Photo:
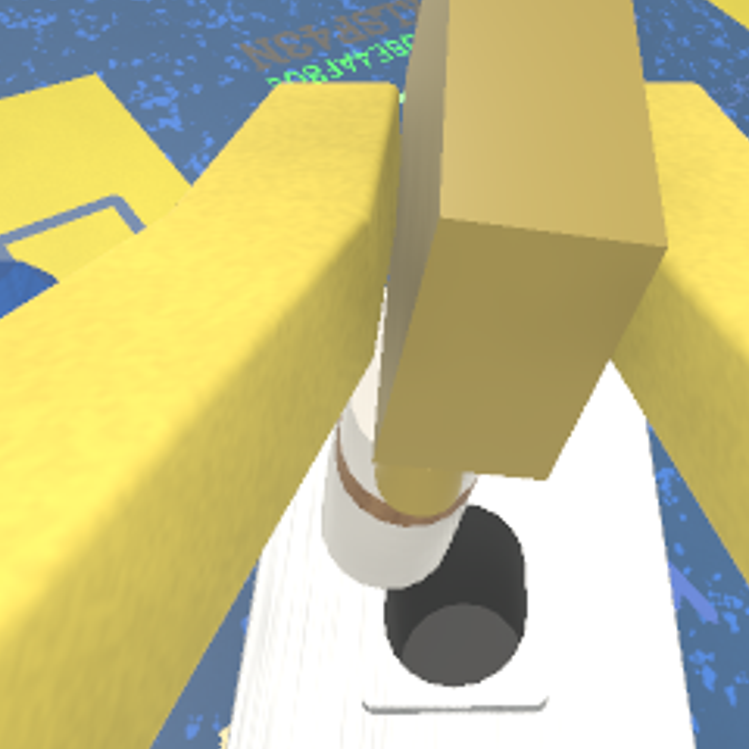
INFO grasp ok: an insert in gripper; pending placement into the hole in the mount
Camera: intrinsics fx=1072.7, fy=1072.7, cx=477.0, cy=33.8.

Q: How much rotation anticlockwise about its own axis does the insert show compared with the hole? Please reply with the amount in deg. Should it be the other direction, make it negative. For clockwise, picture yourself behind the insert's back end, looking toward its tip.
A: 0
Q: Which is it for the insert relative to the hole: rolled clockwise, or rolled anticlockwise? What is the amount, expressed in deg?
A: 0 degrees
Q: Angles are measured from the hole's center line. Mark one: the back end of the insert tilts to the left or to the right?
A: right
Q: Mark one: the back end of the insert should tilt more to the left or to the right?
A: left
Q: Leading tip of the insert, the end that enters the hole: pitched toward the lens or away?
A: Away
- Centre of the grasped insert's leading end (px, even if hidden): (387, 499)
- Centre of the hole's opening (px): (455, 588)
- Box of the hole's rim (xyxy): [384, 503, 526, 686]
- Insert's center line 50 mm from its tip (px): (479, 203)
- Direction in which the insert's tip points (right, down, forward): [-0.19, 0.73, 0.66]
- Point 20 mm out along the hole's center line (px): (449, 487)
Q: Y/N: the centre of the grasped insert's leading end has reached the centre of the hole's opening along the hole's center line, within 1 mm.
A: No
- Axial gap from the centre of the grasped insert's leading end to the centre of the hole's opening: 18 mm
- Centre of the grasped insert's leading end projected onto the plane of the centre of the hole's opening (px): (399, 590)
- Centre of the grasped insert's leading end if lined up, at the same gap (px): (449, 496)
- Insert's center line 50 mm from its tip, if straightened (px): (343, 133)
